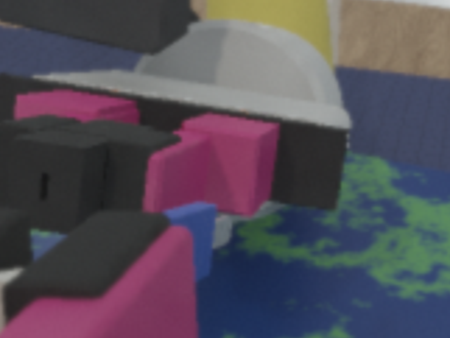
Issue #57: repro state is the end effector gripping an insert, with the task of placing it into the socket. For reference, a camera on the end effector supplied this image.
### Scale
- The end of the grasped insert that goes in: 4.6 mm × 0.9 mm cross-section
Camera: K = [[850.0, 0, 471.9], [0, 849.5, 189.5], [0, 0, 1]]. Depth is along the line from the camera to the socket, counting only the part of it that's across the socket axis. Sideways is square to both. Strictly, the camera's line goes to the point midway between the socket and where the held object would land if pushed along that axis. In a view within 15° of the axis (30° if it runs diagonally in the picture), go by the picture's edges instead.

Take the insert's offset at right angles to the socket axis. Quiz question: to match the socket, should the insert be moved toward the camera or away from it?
Away from it
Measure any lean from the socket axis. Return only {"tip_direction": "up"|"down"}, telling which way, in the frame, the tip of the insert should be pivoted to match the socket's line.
{"tip_direction": "up"}
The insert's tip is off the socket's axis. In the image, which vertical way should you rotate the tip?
Up
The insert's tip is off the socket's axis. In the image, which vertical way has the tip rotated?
Down
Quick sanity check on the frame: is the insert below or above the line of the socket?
Below
